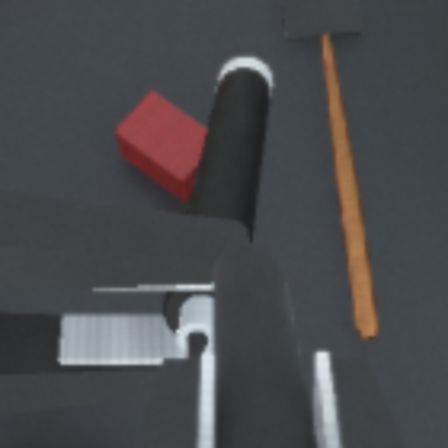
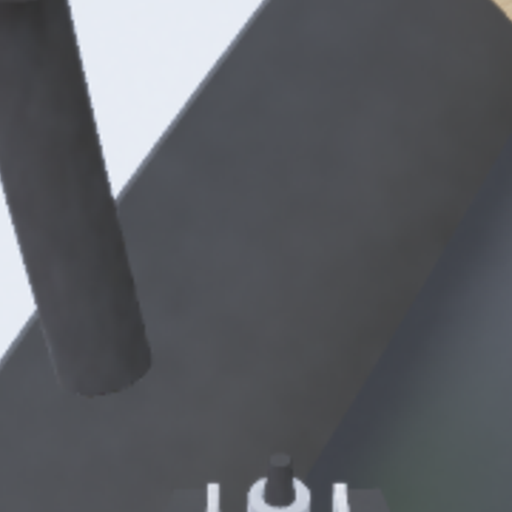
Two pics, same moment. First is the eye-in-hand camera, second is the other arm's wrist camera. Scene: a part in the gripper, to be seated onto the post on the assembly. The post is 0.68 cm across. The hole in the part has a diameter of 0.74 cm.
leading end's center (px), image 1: (248, 276)
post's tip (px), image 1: (194, 358)
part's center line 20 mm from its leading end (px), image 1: (254, 336)
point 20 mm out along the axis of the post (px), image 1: (178, 443)
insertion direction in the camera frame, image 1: [0.06, -0.35, 0.93]
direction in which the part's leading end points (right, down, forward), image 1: [-0.03, -0.20, 0.98]
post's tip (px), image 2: (280, 459)
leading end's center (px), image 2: (105, 370)
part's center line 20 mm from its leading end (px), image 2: (56, 187)
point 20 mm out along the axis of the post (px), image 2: (284, 284)
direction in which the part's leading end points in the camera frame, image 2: [0.17, 0.89, 0.42]
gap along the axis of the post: 0.0051 m
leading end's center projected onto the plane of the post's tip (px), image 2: (109, 409)
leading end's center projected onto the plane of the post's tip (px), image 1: (251, 258)

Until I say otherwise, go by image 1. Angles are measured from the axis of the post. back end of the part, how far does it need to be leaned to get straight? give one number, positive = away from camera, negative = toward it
+10°

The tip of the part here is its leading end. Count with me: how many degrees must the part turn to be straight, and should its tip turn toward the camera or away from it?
10 degrees, toward the camera.

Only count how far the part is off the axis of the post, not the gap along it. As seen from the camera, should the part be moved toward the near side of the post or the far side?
far

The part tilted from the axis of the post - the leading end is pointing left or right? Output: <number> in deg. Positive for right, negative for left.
-4

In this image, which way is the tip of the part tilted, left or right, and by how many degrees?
Left, 4 degrees

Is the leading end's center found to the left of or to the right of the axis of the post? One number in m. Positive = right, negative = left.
0.0058

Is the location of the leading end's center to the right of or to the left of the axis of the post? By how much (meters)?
right, 0.0058 m
